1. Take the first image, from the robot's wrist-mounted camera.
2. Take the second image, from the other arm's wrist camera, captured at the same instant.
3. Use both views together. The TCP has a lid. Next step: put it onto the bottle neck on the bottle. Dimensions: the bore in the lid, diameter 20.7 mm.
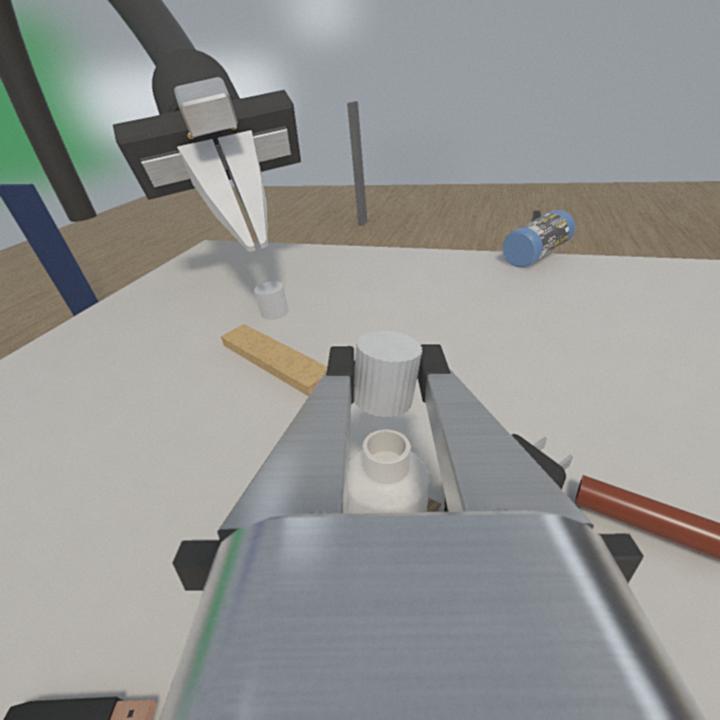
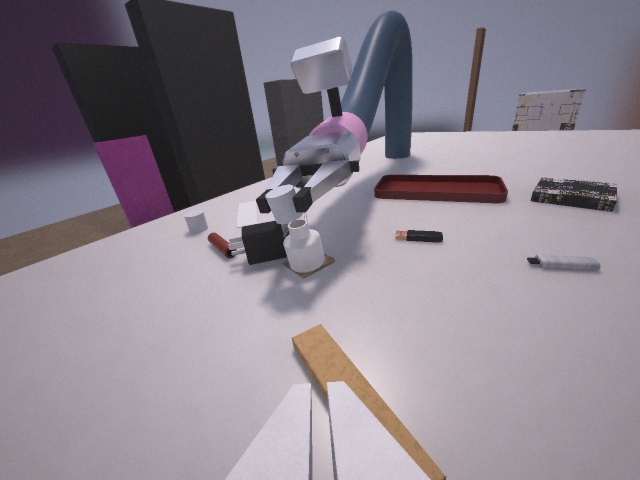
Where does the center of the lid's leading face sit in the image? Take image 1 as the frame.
[382, 398]
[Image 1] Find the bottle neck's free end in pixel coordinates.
[386, 445]
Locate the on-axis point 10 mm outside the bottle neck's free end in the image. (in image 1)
[386, 425]
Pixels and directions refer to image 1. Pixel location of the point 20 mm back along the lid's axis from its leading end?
[387, 355]
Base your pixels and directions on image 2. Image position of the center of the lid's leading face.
[289, 216]
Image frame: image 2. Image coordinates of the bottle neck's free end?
[297, 223]
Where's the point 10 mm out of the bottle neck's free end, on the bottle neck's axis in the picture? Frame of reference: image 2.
[294, 214]
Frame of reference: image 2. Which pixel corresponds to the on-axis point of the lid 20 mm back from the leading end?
[281, 196]
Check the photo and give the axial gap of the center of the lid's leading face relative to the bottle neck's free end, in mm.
14 mm
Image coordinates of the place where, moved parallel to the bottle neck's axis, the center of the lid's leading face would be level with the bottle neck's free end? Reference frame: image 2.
[293, 230]
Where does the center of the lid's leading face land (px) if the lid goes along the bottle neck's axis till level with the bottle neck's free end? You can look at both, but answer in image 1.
[382, 424]
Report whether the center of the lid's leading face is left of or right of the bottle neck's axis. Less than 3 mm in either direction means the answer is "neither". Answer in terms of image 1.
neither
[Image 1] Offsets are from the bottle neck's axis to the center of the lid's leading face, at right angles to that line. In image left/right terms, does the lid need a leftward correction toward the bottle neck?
No
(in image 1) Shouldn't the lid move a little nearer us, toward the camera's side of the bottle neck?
Yes
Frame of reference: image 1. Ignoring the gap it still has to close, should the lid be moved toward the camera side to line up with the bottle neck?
Yes
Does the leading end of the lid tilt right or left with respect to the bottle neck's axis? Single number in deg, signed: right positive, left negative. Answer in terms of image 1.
-6
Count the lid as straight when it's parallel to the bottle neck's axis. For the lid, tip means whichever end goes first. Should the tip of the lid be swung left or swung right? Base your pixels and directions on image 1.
It should be swung right.
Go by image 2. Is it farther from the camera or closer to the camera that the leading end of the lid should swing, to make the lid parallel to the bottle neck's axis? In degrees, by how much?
Farther, 2 deg
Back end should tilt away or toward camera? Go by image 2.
toward
